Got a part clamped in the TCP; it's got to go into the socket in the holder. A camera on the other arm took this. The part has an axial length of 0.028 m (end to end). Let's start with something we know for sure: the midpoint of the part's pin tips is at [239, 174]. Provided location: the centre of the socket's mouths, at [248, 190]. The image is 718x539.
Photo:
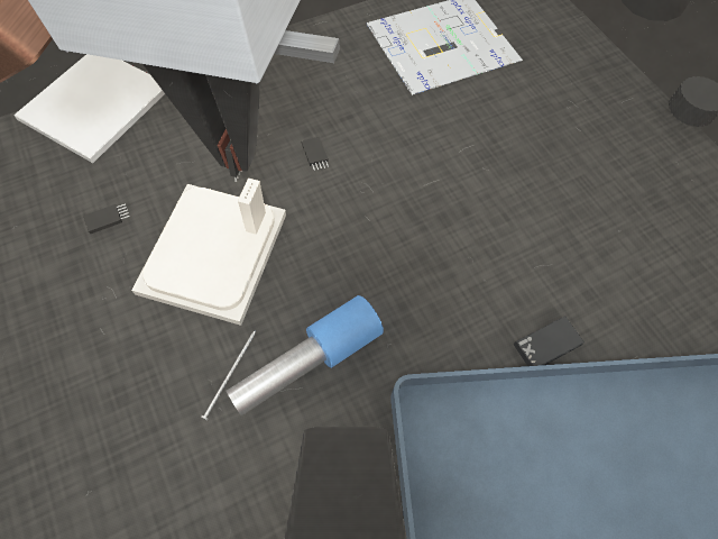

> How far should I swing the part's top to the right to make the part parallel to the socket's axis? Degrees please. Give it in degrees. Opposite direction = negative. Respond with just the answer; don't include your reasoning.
-2
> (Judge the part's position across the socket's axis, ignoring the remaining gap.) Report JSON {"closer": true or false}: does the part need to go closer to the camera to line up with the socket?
{"closer": false}
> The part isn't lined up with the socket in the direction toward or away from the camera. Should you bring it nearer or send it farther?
Farther
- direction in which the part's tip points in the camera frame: [-0.05, 0.50, 0.86]
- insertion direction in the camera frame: [-0.03, 0.46, 0.89]
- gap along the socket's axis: 19.7 mm
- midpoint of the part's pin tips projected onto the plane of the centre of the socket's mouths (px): [244, 194]
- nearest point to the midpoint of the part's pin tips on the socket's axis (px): [244, 170]
